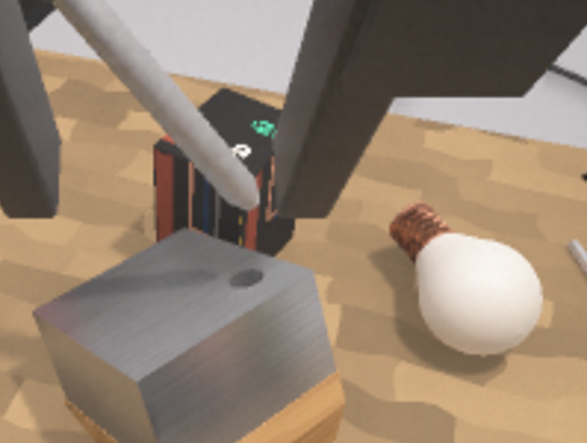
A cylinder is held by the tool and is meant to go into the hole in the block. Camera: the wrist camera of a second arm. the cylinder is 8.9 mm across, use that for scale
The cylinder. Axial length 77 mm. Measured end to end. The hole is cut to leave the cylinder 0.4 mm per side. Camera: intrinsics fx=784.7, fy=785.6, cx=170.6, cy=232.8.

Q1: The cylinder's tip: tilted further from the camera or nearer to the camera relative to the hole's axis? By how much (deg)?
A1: Further, 11.4°
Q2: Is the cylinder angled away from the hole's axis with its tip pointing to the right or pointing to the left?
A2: Right
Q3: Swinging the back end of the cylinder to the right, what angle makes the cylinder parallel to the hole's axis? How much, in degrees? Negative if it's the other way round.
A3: 22.3
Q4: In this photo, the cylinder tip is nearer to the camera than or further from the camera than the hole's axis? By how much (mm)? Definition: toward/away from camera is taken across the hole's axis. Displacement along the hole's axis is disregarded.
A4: Nearer, 5.9 mm
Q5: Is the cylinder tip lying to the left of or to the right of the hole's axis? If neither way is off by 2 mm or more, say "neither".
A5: Right
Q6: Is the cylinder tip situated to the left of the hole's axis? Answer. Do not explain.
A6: No
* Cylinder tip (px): (252, 203)
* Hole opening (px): (245, 278)
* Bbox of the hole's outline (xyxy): [228, 269, 264, 288]
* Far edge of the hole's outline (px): (244, 270)
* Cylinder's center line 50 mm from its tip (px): (122, 52)
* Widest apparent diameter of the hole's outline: 37 px
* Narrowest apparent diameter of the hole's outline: 17 px
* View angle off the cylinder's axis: 58.7°
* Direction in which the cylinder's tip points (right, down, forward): [0.61, 0.63, 0.48]
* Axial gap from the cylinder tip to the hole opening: 22.6 mm
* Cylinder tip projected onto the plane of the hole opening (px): (272, 282)
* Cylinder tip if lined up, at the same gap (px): (225, 201)
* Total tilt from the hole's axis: 25.0°
